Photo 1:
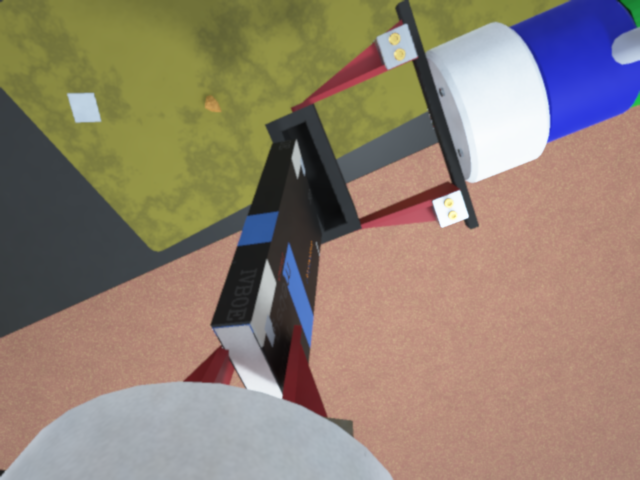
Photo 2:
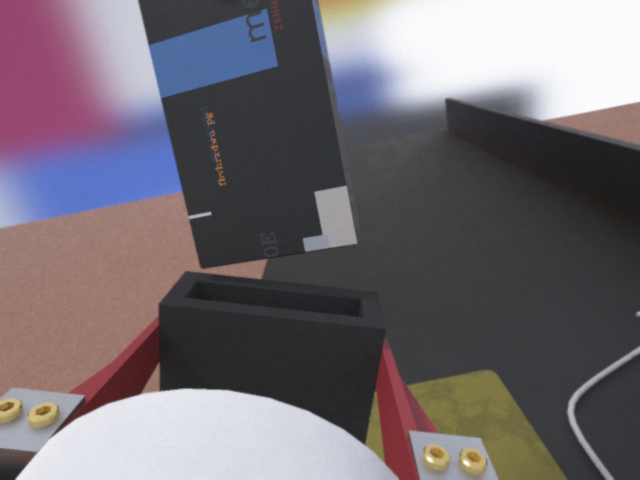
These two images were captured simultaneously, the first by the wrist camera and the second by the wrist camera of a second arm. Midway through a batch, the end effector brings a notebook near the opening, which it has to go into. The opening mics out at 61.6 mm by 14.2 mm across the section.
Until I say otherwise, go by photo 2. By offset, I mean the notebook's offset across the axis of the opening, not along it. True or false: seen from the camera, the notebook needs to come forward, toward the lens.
True
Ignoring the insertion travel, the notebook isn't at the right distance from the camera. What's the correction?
Bring it closer to the camera.
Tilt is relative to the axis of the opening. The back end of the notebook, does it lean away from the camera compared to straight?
Yes
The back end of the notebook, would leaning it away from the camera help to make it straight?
No
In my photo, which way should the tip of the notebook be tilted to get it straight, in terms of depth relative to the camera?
Away from the camera
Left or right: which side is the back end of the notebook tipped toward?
Left
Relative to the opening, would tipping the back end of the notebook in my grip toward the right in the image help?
Yes
